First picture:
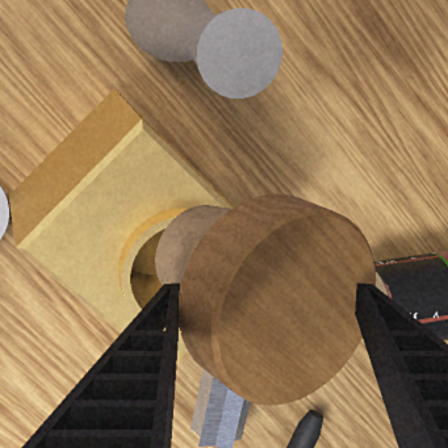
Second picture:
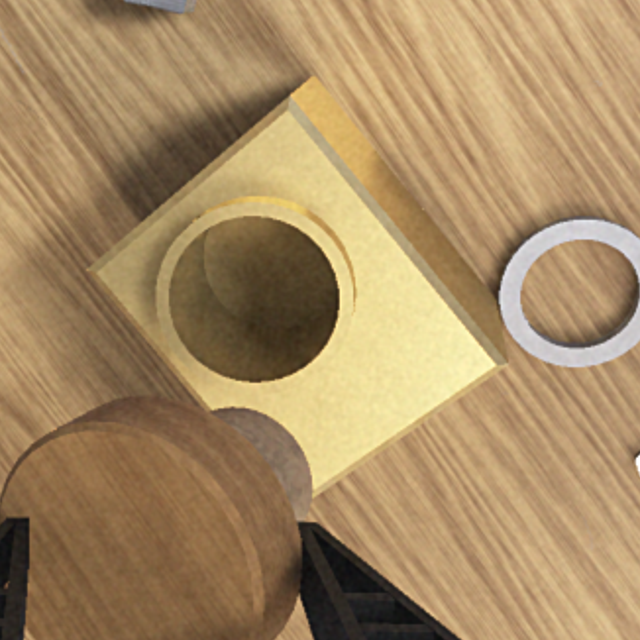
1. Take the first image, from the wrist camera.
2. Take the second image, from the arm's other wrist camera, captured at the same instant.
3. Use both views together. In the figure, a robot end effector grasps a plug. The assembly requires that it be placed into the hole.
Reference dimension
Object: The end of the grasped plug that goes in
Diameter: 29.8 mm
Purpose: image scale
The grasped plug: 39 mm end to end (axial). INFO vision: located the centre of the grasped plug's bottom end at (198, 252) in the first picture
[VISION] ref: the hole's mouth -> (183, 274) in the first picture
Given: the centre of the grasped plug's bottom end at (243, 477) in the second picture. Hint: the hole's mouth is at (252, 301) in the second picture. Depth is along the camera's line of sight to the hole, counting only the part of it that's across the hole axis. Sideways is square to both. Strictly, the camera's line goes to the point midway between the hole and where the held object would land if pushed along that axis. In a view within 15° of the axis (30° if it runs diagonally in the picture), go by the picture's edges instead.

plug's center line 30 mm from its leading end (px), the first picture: (274, 295)
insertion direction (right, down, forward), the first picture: [-0.26, -0.31, 0.91]
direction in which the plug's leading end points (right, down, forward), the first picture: [-0.54, -0.26, 0.80]
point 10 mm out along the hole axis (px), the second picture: (245, 314)
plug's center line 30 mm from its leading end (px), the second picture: (151, 547)
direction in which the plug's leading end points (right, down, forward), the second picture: [0.54, -0.29, 0.79]
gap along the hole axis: 34.2 mm
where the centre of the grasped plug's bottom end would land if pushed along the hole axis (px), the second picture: (269, 409)
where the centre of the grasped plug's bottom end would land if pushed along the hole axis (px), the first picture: (167, 208)
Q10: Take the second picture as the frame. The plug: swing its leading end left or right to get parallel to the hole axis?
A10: left
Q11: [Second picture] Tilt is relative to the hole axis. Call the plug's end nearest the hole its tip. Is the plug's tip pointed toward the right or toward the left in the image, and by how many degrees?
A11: Toward the right, 16°
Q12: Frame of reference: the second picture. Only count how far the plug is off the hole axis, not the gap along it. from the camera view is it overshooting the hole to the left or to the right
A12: to the right
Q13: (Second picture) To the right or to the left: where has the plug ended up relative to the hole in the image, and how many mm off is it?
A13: To the right, 10.7 mm
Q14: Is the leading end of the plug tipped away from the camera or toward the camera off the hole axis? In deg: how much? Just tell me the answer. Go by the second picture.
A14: toward, 6 degrees
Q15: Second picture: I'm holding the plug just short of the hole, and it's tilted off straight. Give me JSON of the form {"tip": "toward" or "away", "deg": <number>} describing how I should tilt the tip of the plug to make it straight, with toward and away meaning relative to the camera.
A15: {"tip": "away", "deg": 6}
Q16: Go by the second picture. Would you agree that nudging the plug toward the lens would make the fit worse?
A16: No
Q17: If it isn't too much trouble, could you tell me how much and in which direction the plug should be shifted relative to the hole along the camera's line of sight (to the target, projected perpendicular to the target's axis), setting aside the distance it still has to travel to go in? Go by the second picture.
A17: 17.6 mm toward the camera
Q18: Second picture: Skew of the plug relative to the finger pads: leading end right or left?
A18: right
